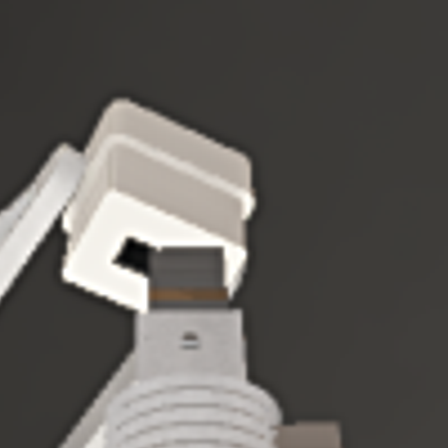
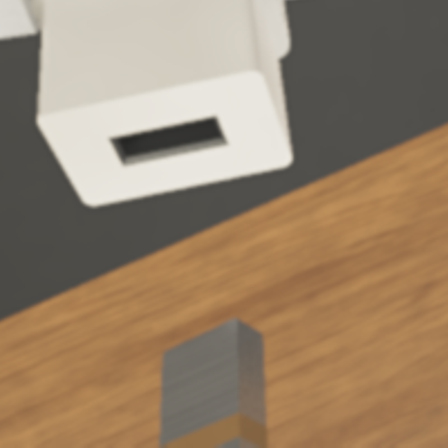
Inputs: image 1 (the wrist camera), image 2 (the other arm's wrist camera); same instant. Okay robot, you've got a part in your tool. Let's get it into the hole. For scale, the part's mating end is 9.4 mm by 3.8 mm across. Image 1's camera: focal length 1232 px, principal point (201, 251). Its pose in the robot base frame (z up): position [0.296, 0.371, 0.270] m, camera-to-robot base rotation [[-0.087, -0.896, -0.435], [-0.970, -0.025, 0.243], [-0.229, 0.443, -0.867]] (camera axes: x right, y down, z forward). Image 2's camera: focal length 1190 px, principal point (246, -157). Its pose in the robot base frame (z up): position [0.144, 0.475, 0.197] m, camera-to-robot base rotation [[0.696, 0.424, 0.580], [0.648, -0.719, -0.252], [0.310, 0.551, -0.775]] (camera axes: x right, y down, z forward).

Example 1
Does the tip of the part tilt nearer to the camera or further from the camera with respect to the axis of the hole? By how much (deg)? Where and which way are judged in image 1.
4.1° nearer
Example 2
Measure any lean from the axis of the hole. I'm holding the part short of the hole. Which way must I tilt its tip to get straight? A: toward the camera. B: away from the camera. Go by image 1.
B
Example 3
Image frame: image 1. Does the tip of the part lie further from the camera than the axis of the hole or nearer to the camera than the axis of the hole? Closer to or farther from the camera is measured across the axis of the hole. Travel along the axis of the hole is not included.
nearer
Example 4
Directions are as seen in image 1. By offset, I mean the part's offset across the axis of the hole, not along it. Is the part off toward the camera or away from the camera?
toward the camera
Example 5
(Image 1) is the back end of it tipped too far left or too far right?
right
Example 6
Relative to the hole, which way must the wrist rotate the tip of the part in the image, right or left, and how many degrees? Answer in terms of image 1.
Right, 1.6 degrees
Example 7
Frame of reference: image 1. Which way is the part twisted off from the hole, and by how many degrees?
Counterclockwise, 27.7°
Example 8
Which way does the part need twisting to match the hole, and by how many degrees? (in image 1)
Clockwise, 27.7°
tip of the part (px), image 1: (186, 258)
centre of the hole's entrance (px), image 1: (154, 264)
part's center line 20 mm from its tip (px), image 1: (190, 361)
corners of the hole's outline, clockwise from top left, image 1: (129, 239), (192, 266), (178, 288), (116, 261)
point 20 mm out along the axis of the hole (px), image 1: (149, 347)
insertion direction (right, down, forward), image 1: [0.00, -0.52, 0.85]
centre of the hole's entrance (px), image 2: (169, 141)
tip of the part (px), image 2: (212, 341)
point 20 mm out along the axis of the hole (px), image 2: (178, 338)
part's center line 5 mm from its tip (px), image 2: (212, 393)
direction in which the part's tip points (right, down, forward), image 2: [-0.02, -0.63, 0.78]
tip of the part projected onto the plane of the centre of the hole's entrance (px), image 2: (202, 200)
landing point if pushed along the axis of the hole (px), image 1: (187, 200)
